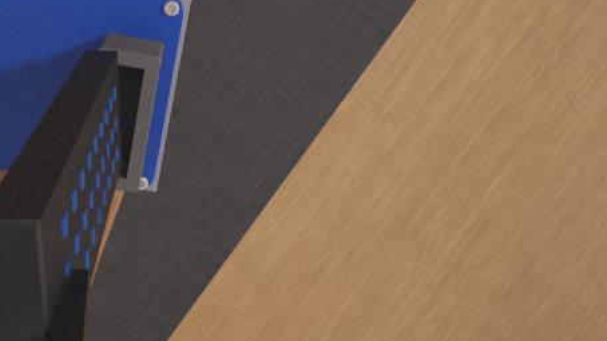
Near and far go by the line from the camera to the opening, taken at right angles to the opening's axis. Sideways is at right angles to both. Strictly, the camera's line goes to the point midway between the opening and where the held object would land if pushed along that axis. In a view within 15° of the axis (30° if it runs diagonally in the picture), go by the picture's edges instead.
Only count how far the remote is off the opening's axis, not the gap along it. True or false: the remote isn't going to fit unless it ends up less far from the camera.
False
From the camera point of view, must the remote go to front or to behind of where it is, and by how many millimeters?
To behind, 4.6 mm
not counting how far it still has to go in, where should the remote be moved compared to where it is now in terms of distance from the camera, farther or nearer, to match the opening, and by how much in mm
farther, 4.6 mm
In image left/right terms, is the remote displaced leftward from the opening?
Yes
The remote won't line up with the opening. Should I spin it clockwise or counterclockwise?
Spin it 10° clockwise.
